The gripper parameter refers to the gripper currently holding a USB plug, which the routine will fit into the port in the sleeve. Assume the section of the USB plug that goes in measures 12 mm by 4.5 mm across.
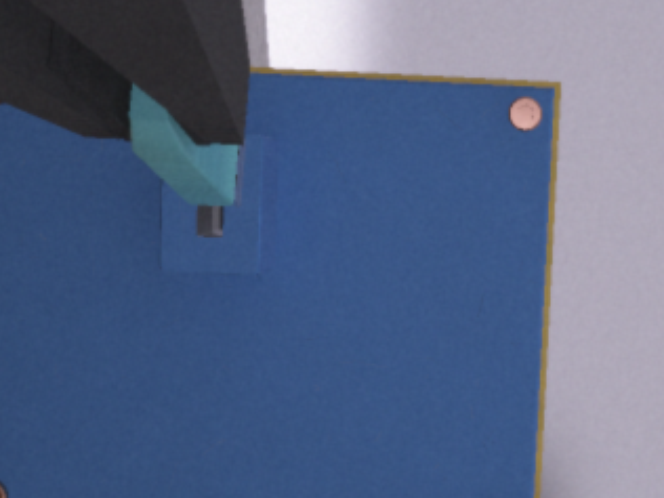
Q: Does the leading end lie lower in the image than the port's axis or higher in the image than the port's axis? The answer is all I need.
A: higher
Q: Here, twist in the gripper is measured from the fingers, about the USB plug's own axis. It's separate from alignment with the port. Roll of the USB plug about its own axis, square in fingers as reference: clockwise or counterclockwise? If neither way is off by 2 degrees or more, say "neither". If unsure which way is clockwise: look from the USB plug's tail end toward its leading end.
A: neither
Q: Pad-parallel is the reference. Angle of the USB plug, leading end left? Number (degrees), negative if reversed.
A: 0
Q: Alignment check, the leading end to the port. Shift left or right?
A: left
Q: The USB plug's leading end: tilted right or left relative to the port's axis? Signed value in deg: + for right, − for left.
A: -1
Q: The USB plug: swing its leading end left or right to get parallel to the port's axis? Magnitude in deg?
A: 1 degree right
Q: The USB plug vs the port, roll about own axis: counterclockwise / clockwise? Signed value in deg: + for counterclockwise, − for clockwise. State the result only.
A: 0
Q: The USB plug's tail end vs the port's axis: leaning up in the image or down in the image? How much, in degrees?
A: 14 degrees up
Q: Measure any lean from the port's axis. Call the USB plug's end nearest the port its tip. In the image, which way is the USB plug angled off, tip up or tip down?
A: Tip down
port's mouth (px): (210, 203)
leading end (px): (230, 172)
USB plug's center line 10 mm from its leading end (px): (217, 156)
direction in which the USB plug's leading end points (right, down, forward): [-0.03, 0.16, 0.99]
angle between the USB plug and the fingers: 0 degrees
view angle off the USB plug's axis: 19 degrees
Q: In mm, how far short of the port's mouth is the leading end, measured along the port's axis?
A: Can't tell exactly from nearly end-on: roughly 7 to 31 mm. A side view would help.
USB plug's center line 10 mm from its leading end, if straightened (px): (216, 171)
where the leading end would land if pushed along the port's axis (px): (247, 173)
